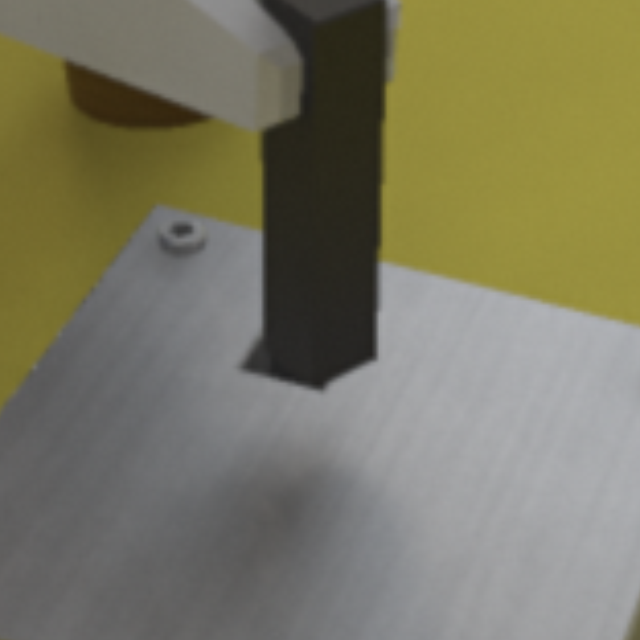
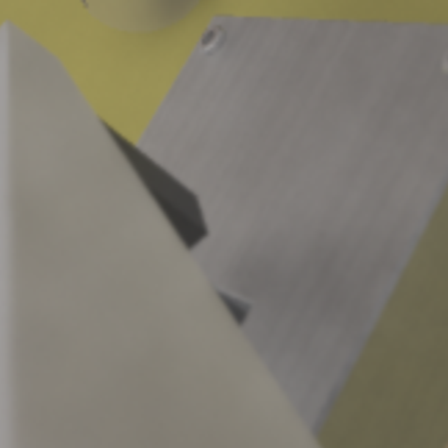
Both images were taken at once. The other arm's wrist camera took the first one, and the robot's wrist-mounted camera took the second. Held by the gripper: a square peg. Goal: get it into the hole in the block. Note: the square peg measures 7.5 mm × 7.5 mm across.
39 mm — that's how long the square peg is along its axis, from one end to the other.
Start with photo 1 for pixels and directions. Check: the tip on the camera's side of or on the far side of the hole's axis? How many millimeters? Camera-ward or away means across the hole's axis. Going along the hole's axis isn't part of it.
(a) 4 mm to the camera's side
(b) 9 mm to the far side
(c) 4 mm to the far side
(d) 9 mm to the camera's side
d

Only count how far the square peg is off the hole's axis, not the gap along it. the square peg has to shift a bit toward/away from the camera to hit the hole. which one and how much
away, 9 mm

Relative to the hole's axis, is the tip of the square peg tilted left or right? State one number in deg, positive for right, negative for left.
1

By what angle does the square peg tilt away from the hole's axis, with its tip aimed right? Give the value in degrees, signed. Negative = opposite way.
1

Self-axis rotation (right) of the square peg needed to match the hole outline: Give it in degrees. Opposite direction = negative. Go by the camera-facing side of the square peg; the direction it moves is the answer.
33

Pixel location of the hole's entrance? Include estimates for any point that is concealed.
(296, 352)

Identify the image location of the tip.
(320, 356)

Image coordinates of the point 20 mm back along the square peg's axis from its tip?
(322, 180)

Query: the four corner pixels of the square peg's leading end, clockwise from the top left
(263, 350), (328, 321), (376, 362), (311, 393)

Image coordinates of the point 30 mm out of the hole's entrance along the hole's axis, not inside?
(304, 93)

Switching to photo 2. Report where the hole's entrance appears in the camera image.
(212, 326)

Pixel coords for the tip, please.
(182, 234)

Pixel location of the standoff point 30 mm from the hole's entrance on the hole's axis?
(26, 189)

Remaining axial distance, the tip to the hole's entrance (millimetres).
7 mm

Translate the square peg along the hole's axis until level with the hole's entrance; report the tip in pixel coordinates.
(220, 263)

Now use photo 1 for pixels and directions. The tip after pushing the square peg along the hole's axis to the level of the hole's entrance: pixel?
(318, 410)
